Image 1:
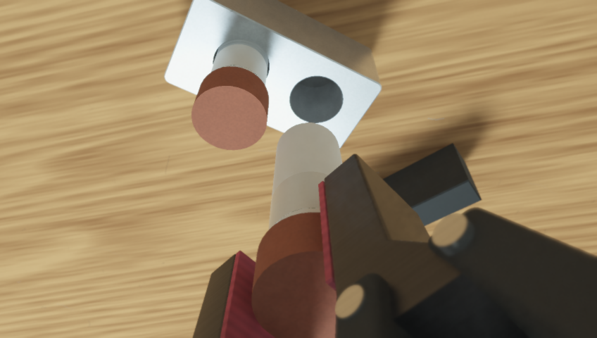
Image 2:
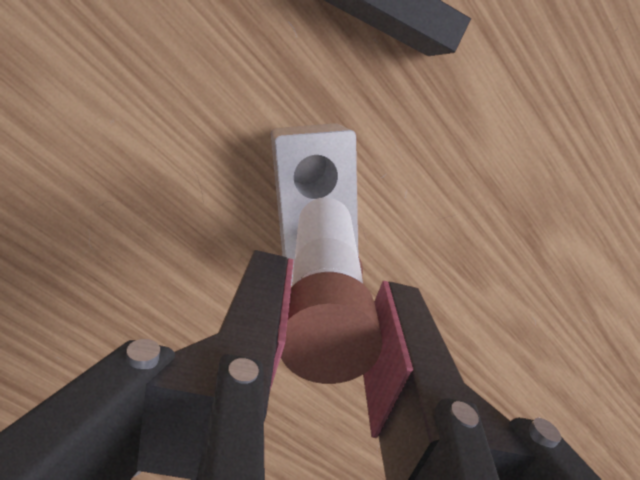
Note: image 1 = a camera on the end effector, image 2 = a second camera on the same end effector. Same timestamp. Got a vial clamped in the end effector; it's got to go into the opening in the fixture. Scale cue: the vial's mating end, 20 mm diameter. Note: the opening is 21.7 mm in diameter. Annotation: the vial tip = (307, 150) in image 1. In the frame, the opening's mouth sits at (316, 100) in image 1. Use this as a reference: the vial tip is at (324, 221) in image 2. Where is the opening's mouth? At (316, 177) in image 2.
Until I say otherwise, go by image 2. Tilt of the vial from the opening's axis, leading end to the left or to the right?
Right
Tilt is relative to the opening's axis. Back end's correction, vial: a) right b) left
a
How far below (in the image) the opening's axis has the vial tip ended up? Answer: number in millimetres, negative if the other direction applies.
7
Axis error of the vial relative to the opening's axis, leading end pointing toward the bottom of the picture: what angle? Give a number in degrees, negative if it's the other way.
-5
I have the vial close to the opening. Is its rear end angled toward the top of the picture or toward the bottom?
Bottom
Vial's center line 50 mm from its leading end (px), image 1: (311, 244)
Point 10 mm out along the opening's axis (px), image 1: (316, 113)
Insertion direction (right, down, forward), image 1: [0.00, -0.62, 0.79]
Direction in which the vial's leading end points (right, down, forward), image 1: [0.00, -0.45, 0.89]
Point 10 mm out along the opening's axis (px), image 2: (319, 182)
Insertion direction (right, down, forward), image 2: [-0.17, -0.36, 0.92]
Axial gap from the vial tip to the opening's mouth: 44 mm
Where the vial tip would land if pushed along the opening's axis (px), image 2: (307, 191)
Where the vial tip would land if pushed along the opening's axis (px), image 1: (306, 84)
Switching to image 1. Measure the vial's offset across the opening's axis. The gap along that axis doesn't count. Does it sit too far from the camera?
No.
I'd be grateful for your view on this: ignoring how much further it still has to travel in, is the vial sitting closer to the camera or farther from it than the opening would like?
closer
